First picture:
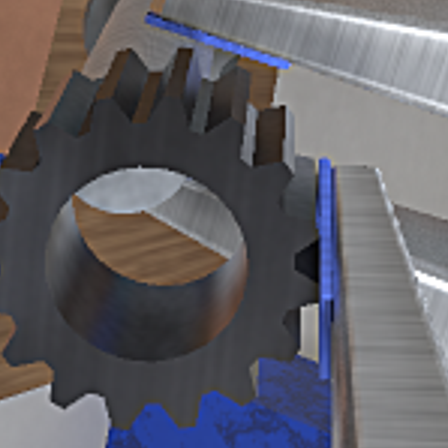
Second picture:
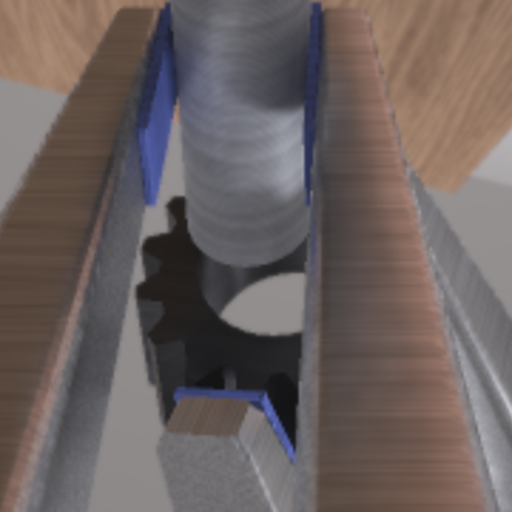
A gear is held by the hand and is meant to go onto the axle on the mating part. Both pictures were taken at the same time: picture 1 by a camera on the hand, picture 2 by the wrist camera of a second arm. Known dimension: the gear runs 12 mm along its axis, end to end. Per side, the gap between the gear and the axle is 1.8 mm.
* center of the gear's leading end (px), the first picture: [162, 198]
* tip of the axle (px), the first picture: [123, 144]
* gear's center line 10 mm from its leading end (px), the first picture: [149, 251]
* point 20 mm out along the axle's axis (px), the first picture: [89, 240]
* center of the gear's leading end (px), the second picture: [282, 258]
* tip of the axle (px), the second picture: [251, 211]
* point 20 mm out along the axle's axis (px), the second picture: [257, 345]
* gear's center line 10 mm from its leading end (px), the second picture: [288, 327]
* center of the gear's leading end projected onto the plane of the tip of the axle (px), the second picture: [281, 253]
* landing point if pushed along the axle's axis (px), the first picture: [163, 195]

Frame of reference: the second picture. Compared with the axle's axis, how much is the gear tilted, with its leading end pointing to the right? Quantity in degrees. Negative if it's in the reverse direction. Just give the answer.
-2

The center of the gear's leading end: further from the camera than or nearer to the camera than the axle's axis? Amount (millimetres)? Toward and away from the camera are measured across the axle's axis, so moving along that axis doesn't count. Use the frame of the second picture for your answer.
nearer, 5 mm

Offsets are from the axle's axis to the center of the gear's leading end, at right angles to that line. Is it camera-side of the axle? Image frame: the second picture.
Yes.

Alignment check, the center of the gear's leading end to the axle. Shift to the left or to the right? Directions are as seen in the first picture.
left

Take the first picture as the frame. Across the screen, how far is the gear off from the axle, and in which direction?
5 mm to the right

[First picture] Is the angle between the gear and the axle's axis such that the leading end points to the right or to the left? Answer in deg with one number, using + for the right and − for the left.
0
